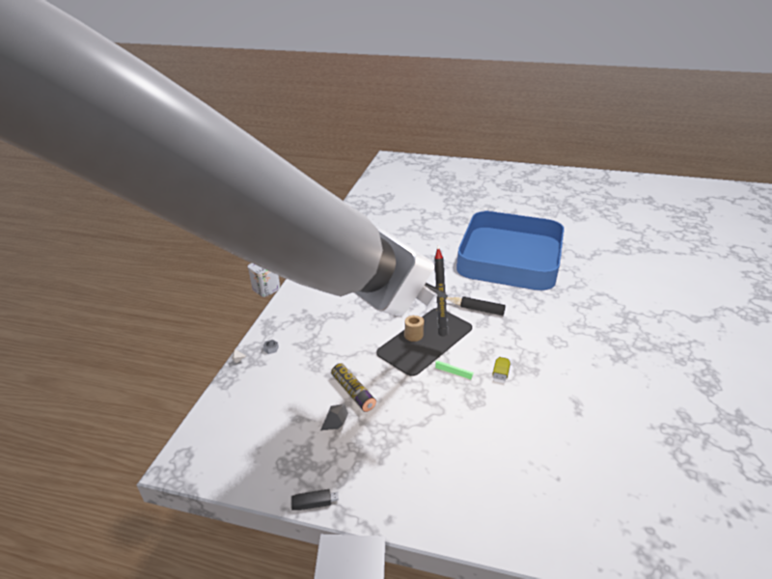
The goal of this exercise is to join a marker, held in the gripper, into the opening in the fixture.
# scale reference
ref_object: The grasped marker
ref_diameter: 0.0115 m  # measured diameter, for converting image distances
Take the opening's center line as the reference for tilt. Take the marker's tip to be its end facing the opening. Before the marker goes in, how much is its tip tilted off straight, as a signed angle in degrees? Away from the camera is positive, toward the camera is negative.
-17.1°
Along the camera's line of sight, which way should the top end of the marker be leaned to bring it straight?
Toward the camera
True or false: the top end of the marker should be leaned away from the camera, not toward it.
False
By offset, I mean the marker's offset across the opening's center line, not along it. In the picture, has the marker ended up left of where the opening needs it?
No
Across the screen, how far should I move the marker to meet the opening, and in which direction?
35 mm to the left
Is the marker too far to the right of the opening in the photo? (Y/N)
Y
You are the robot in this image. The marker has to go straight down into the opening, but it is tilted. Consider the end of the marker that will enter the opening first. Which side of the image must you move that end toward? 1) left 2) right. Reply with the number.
1
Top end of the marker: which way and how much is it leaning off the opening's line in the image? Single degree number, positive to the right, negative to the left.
-6.1°
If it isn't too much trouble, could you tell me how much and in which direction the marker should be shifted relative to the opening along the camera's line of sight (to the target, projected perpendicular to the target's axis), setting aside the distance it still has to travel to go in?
26 mm away from the camera
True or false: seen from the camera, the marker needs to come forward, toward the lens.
False
